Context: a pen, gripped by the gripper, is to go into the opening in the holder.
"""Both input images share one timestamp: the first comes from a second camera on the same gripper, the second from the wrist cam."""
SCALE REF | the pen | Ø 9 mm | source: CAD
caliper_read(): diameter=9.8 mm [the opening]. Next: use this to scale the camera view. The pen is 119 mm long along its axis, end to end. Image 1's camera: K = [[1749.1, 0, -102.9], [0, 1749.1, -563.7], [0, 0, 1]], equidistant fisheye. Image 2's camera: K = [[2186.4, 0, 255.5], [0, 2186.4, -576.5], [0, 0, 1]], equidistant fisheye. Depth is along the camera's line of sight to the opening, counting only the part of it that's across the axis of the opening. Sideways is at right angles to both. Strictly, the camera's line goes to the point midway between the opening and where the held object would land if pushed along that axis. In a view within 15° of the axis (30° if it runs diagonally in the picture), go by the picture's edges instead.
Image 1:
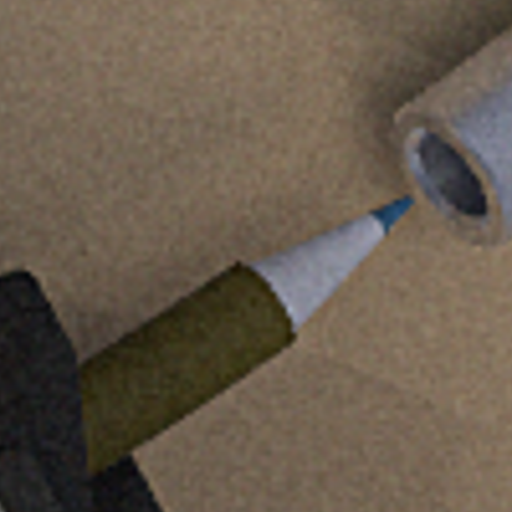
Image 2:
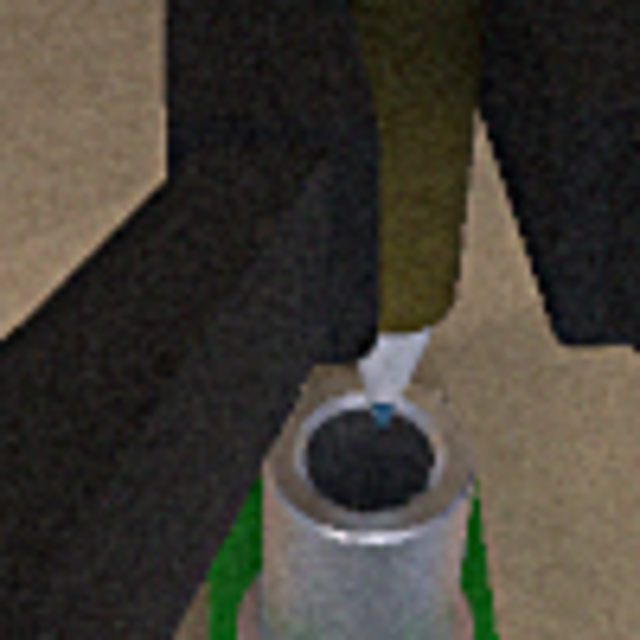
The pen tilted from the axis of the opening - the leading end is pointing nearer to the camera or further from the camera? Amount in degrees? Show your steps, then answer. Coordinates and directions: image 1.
Leading end at (410, 199)
30 mm back along its center line: (138, 387)
If it were straight, that would be at (138, 387)
The difference has a component of 0.0 px nearer to the camera
At about 2.64 px/mm, that's 0.0 / 2.64 = 0.0 mm
Its back end leans asin(0.0 / 30) = 0° that way
=> 0°
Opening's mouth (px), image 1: (446, 180)
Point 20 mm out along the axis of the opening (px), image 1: (274, 304)
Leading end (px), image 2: (381, 421)
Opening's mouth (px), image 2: (369, 452)
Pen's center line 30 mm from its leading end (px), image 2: (402, 159)
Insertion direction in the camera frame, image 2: [-0.01, 0.87, 0.49]
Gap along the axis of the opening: 4.1 mm
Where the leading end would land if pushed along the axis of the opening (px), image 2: (378, 451)
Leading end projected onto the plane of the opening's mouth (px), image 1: (443, 174)
